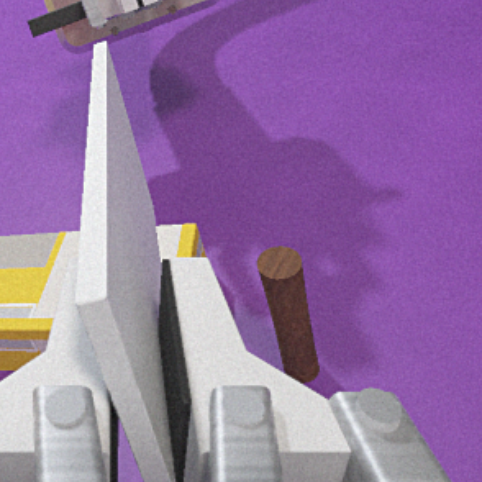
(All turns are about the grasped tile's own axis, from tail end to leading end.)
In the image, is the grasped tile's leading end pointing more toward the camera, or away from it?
Away

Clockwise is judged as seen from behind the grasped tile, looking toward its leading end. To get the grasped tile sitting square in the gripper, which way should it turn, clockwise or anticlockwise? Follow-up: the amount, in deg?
Clockwise, 16°
